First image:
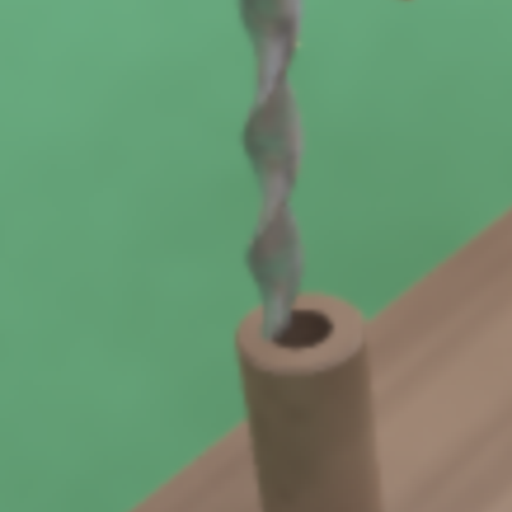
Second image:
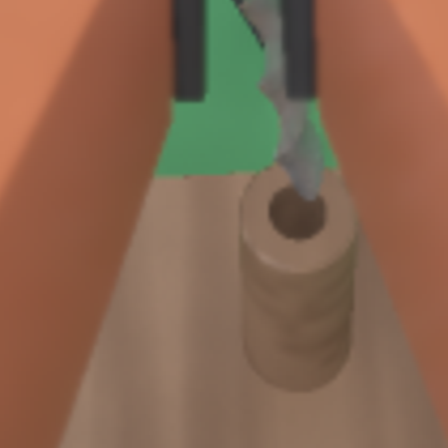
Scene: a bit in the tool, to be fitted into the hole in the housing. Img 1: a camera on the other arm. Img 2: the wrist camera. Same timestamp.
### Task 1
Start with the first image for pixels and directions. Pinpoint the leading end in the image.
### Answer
[275, 323]
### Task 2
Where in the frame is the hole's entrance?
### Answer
[300, 329]
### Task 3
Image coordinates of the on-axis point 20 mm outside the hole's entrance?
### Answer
[272, 110]
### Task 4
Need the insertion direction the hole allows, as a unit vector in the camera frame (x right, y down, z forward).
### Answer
[0.00, 0.78, 0.63]
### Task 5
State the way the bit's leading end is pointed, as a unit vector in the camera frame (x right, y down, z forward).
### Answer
[-0.10, 0.74, 0.66]
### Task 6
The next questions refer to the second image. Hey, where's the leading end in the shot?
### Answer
[302, 179]
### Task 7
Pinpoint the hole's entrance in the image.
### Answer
[297, 211]
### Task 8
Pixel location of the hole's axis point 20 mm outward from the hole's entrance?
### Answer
[299, 77]
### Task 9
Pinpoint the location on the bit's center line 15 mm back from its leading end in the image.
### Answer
[284, 84]
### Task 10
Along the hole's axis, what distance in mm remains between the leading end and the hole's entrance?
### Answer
1.6 mm
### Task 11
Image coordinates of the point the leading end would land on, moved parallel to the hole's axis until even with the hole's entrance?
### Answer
[302, 189]
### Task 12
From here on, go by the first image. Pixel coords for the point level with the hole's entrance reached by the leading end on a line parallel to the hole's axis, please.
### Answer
[277, 339]
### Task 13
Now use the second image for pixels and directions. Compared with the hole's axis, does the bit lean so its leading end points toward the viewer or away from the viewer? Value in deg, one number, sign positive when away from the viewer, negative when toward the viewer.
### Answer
2
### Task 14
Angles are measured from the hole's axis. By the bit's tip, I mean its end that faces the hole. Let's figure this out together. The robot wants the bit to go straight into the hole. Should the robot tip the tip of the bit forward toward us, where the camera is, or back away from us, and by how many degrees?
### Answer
Forward toward us, 2 degrees.
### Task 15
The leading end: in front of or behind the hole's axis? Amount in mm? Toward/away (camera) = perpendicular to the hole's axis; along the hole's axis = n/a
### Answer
2.1 mm behind
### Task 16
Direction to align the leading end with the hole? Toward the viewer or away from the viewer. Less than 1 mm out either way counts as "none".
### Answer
Toward
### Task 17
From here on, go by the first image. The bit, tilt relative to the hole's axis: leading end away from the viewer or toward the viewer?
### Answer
Away
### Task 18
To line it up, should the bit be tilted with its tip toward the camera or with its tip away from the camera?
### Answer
Tilt it 4° with its tip toward the camera.
